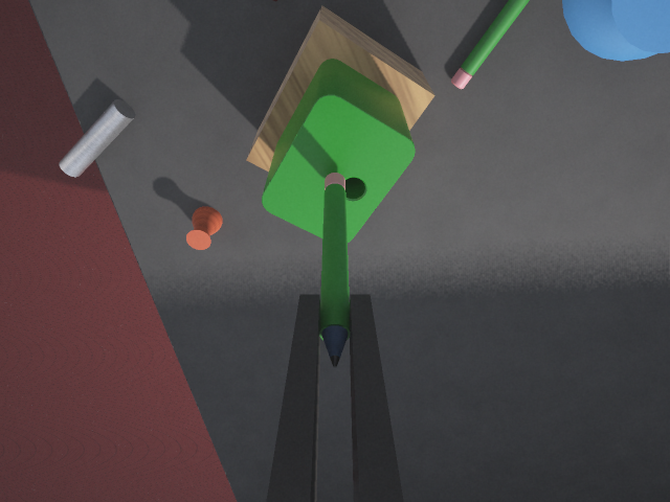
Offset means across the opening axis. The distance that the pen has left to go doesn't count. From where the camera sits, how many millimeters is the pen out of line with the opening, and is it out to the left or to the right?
8.8 mm, to the left

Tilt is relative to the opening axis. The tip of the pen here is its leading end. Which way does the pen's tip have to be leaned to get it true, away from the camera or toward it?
Away

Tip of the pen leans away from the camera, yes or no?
No

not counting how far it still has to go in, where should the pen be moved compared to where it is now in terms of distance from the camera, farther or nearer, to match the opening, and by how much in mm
farther, 6.5 mm

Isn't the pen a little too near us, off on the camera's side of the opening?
Yes
